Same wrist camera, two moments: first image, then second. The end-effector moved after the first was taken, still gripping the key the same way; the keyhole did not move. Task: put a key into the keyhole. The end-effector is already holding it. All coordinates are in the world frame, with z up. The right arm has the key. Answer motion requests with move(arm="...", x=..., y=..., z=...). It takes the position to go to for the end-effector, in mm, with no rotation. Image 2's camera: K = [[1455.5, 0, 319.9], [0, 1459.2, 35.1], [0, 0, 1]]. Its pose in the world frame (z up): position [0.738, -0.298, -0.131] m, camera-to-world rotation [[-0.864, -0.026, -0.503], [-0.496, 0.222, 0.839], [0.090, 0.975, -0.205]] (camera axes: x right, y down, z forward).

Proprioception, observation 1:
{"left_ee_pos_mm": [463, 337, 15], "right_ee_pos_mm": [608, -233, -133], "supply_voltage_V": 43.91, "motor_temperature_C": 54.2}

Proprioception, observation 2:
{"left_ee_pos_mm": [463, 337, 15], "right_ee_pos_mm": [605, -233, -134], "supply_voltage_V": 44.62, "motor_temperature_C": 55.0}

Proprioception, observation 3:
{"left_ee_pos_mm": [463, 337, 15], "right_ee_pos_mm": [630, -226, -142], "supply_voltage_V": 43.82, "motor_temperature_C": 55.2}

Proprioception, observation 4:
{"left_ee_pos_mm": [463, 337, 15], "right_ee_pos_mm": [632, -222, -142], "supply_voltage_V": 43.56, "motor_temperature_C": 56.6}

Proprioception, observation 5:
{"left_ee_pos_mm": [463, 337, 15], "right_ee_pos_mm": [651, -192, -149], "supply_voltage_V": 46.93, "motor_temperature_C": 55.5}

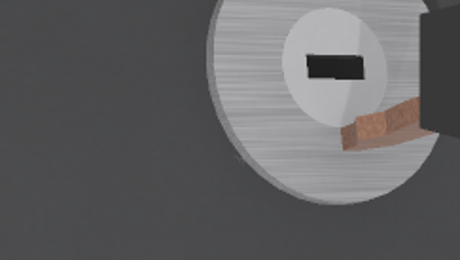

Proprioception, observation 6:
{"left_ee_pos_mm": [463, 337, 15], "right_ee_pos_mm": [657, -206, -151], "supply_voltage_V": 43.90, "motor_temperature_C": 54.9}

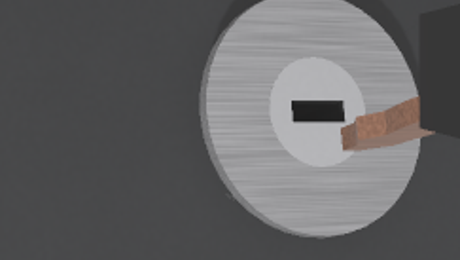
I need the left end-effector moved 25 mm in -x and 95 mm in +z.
move(arm="left", x=438, y=337, z=110)
